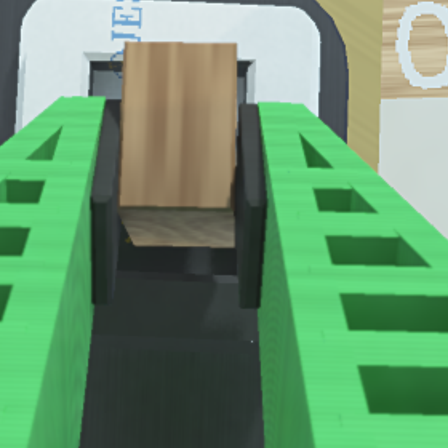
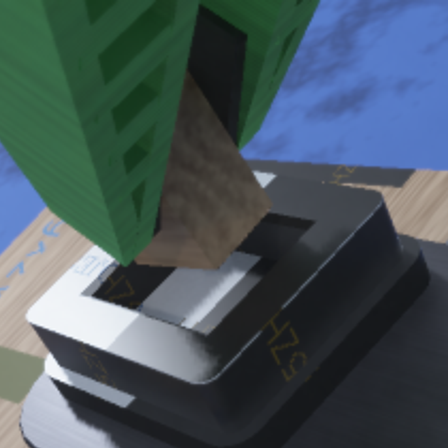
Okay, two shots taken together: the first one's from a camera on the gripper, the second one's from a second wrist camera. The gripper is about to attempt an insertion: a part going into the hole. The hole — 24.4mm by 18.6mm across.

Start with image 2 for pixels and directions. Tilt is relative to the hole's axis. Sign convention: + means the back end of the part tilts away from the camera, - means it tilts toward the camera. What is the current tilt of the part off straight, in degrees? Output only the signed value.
+5.5
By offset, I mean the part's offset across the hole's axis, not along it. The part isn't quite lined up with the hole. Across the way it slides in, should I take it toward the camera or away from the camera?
toward
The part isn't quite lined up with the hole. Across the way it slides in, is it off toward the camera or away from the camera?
away
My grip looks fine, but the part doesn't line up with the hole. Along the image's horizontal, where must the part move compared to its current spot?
To the left of it.
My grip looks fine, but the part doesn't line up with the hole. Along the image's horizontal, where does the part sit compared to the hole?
To the right of it.
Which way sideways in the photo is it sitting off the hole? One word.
right
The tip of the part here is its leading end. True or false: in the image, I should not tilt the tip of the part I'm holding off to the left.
False
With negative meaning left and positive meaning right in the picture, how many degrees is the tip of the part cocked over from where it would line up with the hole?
6.8°
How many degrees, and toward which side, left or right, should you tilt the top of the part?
6.8 degrees, right
